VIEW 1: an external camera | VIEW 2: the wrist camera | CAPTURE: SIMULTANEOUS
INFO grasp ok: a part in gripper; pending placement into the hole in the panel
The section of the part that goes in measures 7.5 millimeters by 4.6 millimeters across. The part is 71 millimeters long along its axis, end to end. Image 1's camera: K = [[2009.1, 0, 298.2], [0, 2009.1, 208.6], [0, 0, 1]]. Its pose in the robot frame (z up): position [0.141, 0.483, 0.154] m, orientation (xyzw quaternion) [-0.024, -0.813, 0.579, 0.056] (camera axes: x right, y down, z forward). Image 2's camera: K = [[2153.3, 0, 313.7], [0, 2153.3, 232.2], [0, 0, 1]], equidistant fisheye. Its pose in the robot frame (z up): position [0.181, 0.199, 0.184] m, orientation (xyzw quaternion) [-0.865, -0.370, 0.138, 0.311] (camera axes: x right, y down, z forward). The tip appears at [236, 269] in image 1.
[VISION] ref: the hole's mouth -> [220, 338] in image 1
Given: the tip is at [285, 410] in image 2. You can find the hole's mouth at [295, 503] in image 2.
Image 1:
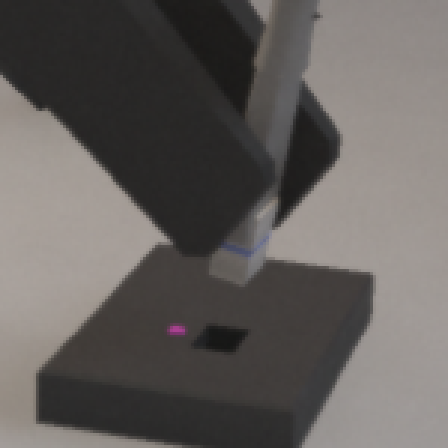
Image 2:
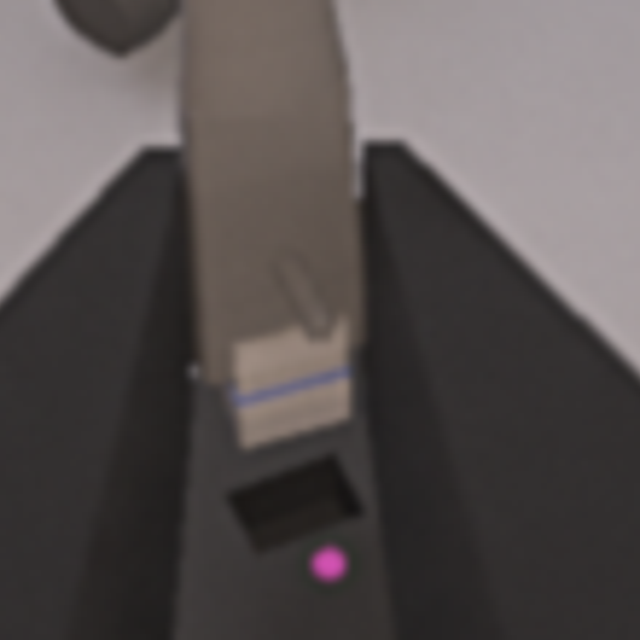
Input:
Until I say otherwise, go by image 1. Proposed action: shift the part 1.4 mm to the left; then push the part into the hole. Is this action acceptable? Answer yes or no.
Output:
No. Swing the part's top 8° to the left and 4° further from the camera, pivoting on its tip. Turn it 4° anticlockwise, as seen from its top. Then make that move, and slide it straight in.
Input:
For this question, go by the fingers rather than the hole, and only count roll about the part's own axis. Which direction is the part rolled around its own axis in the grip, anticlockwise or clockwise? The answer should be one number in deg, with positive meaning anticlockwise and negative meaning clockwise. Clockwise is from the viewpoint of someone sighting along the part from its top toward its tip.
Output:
18
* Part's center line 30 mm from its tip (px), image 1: [286, 41]
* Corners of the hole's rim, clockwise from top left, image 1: [207, 323], [251, 329], [233, 354], [188, 347]
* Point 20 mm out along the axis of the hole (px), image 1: [228, 185]
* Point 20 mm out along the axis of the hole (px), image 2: [290, 330]
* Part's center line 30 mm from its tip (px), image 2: [260, 45]
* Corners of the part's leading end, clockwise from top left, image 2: [221, 402], [325, 372], [349, 418], [243, 448]
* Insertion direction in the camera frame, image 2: [0.01, 0.64, 0.77]
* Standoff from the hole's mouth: 9.4 mm
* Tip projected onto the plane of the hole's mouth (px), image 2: [287, 486]
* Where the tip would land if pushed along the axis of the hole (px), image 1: [232, 340]
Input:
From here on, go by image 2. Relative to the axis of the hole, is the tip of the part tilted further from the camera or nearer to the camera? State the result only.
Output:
Nearer
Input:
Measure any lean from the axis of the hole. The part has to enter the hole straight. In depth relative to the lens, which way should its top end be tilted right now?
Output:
Toward the lens
